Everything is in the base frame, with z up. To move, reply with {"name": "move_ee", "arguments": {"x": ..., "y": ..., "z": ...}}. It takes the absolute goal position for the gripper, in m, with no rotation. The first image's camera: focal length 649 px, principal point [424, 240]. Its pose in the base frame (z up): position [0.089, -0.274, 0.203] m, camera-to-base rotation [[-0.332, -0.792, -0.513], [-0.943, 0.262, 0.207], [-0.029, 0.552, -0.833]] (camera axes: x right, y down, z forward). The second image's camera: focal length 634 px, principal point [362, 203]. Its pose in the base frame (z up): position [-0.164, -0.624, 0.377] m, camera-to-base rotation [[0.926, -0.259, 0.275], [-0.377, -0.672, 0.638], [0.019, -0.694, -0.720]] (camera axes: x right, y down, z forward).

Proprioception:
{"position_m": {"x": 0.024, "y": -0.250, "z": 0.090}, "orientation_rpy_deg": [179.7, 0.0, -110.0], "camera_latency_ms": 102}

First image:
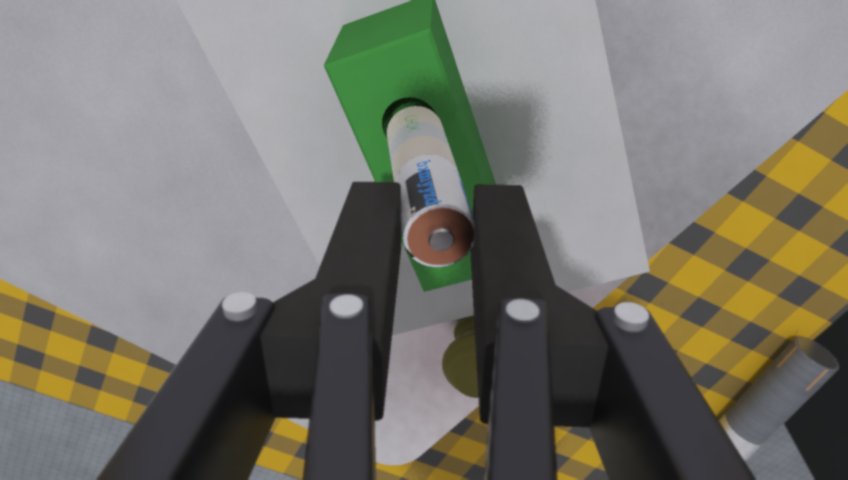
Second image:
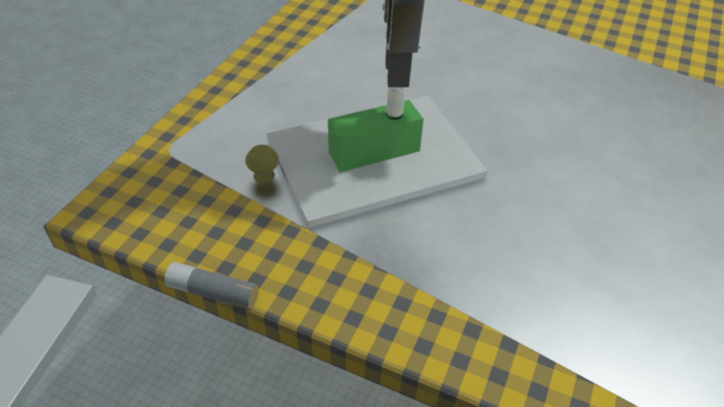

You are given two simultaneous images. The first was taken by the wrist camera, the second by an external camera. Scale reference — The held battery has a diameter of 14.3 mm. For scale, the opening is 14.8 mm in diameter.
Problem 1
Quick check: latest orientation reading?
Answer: [179.7, 0.0, -110.0]
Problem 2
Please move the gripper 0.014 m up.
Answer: {"name": "move_ee", "arguments": {"x": 0.024, "y": -0.250, "z": 0.104}}
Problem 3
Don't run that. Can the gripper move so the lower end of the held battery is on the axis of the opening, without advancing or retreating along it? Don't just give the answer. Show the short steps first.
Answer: Now at {"x": 0.024, "y": -0.250, "z": 0.090}
Move by {"x": 0.001, "y": 0.001, "z": 0.000}
x: 0.024 + 0.001 = 0.025
y: -0.250 + 0.001 = -0.249
z: 0.090 + 0.000 = 0.090
Answer: {"name": "move_ee", "arguments": {"x": 0.025, "y": -0.249, "z": 0.090}}
